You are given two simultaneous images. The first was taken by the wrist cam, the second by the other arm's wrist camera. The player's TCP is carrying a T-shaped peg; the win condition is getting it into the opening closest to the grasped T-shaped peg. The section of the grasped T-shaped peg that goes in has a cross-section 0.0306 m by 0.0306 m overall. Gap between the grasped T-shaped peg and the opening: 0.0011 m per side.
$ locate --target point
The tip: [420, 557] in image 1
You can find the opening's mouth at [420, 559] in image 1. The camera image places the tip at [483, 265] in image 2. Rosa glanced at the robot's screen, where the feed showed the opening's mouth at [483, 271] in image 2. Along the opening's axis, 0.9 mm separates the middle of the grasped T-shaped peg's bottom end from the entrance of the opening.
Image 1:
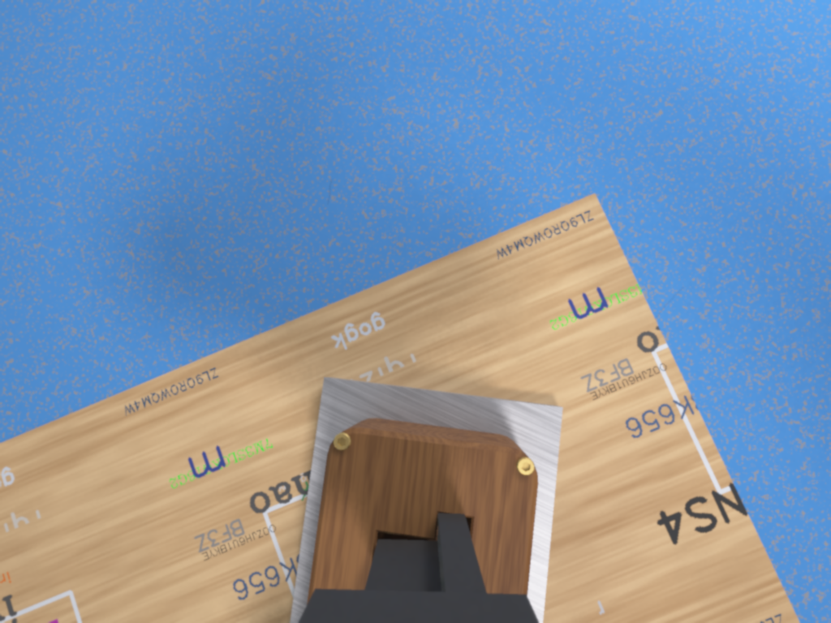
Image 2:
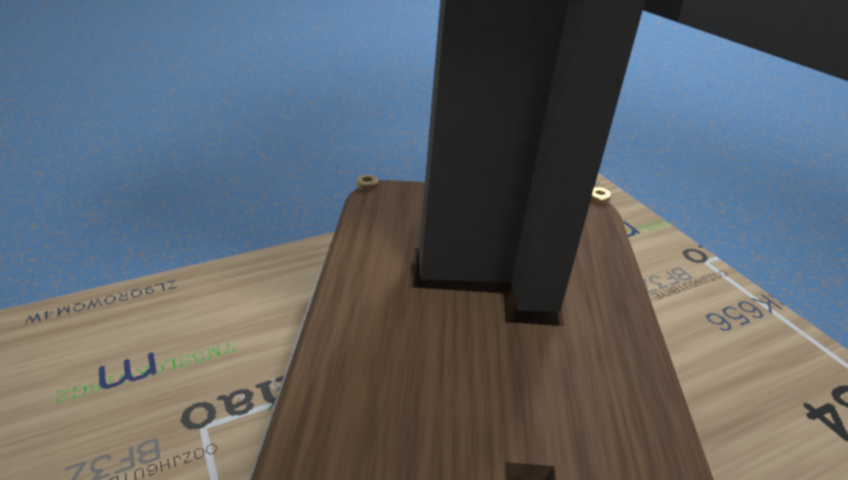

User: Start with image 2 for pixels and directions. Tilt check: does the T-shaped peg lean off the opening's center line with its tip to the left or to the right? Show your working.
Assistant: Tip at [483, 265]
50 mm back along its center line: [517, 59]
If it were straight, that would be at [505, 58]
The difference has a component of 12.5 px to the right
At about 5.28 px/mm, that's 12.5 / 5.28 = 2.4 mm
Its tail end leans asin(2.4 / 50) = 3° that way, so its tip points to the left
So: left
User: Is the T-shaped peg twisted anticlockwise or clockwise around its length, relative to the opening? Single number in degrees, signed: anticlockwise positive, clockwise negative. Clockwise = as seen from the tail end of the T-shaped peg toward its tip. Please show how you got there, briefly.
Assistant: Across its tip, its midline runs from [419, 263] to [546, 268]
Matched to the opening, that would run from [419, 259] to [547, 272]
So it's rolled about 6° anticlockwise
So: 6
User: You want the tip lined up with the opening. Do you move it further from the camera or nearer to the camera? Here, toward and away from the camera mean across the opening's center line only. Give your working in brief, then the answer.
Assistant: Image 2: tip at [483, 265], opening at [483, 271]
Image 1: tip at [420, 557], opening at [420, 559]
Let g be the gap along the axis, d the offset away from image 2's camera, and s the offset to the right in image 2
s ≈ 0.0 mm
In image 2 it looks 1.3 mm out along the axis: 0.79 g + 0.62 d = 1.3
In image 1 it looks -0.6 mm out along the axis: 0.31 g - 0.95 d + 0.03 s = -0.6
Solving: g = 0.9 mm, d = 0.9 mm
So: nearer
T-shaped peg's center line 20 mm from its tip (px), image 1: [420, 579]
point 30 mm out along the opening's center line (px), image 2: [495, 158]
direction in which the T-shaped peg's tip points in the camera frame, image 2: [-0.07, 0.81, 0.58]
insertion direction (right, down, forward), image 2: [-0.03, 0.81, 0.58]
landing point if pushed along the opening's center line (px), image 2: [483, 269]
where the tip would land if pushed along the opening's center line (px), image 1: [420, 556]
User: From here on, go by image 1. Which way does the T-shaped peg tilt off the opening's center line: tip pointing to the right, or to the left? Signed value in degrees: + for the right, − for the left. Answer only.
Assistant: -3
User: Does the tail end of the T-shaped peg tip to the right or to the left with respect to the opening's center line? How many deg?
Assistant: 3° right
